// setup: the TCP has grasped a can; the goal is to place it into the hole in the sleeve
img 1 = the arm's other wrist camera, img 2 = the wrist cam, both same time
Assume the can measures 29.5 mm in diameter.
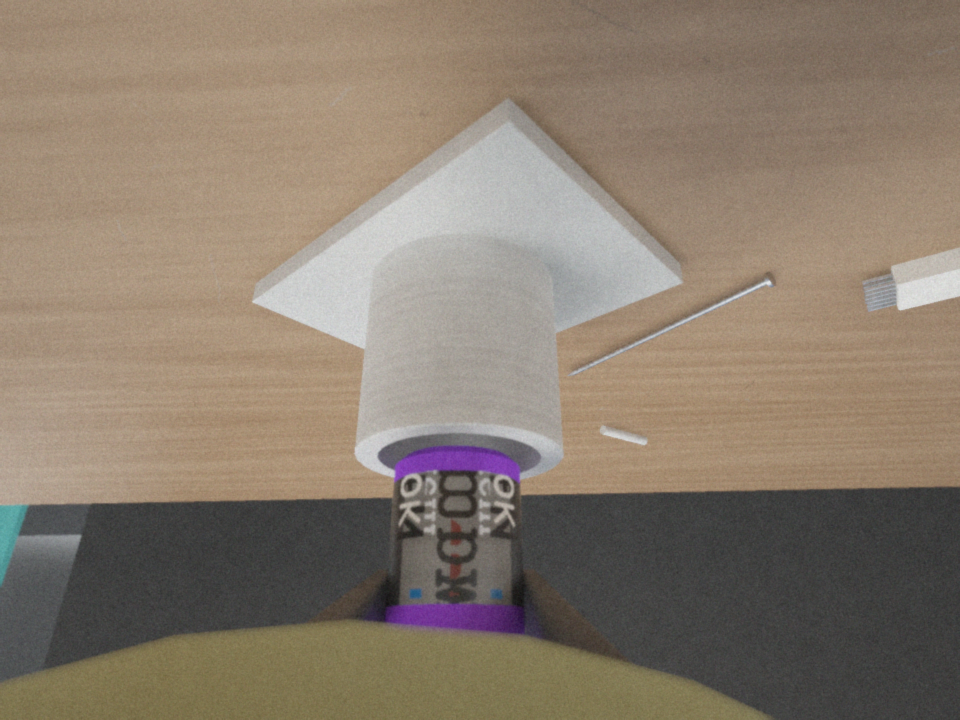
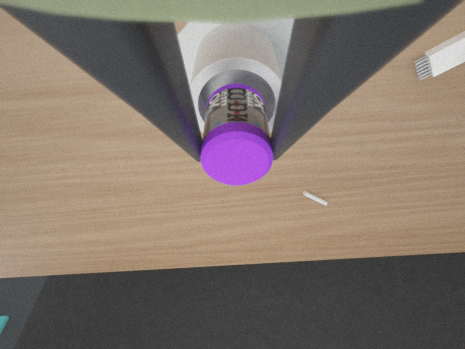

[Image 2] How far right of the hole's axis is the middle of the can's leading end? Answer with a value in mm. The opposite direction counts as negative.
-0.5
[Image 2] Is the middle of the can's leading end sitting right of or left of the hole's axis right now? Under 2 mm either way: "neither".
neither
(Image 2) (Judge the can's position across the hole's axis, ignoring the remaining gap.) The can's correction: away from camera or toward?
Toward the camera.
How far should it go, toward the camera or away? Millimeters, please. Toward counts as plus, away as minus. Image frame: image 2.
+1.2 mm
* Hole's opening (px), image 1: (459, 459)
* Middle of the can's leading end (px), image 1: (457, 461)
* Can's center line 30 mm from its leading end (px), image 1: (455, 596)
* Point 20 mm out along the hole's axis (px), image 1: (458, 547)
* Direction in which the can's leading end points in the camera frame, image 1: [0.00, -0.90, 0.44]
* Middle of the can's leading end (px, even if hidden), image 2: (235, 108)
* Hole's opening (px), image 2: (236, 106)
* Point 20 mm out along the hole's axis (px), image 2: (237, 130)
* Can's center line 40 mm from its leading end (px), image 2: (236, 163)
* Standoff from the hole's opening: 0.2 mm
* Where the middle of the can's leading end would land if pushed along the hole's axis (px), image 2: (235, 108)
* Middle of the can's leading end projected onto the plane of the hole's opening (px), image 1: (457, 461)
